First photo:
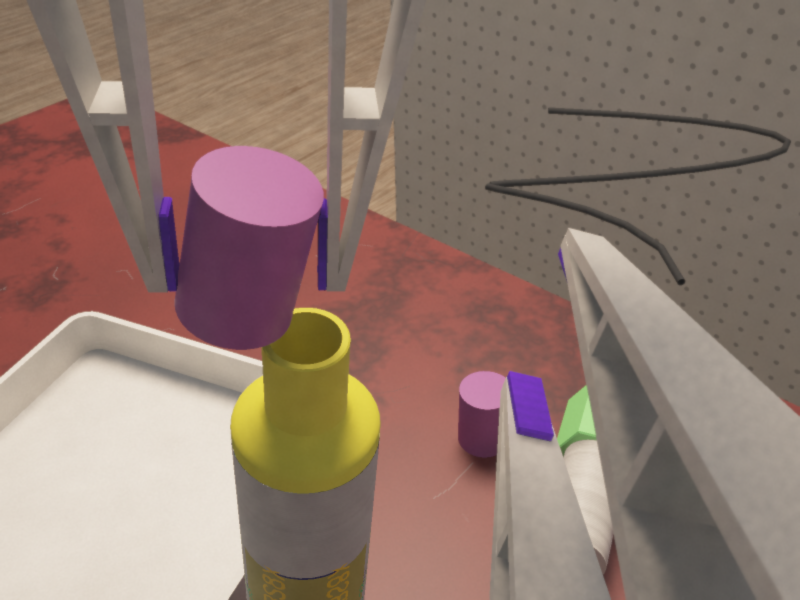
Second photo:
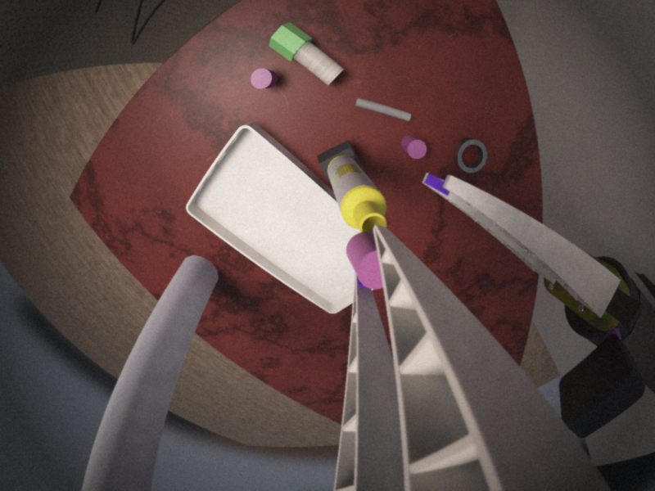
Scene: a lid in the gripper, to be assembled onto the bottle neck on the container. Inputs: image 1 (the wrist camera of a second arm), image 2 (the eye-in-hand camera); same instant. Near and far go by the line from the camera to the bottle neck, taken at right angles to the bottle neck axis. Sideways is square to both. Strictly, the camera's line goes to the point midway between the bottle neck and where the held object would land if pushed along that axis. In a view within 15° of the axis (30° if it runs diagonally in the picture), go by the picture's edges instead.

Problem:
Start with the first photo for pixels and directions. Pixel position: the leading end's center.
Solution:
(234, 308)
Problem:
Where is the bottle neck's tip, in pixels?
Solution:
(305, 337)
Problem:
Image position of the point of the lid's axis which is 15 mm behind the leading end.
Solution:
(248, 239)
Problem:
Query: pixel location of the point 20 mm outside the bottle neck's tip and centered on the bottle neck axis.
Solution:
(305, 246)
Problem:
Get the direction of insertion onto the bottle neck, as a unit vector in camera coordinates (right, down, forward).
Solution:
[-0.08, 0.73, 0.68]
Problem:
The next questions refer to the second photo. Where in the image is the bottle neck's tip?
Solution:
(373, 226)
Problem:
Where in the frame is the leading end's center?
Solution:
(363, 248)
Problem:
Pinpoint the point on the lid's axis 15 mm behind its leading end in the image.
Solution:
(371, 260)
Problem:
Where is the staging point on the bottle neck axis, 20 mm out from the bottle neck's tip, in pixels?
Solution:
(383, 246)
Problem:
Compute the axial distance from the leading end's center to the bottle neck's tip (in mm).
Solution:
4.7
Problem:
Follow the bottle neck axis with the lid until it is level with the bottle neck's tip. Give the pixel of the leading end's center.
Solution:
(361, 244)
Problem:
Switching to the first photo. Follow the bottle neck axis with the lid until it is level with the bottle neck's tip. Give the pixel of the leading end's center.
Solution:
(235, 328)
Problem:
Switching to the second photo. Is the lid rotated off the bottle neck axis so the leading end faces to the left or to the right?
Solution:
left
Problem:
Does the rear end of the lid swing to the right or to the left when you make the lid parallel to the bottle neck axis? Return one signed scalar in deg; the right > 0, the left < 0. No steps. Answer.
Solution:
-7
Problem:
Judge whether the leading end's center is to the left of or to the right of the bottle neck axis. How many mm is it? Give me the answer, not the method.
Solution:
9.5 mm left
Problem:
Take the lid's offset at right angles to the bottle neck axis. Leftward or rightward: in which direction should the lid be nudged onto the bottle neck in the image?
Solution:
Rightward
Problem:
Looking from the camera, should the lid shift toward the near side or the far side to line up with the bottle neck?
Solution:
Near side
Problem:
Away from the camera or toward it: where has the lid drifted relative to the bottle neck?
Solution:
Away from it
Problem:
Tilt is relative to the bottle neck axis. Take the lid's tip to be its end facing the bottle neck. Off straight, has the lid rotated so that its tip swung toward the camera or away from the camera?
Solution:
Away from the camera
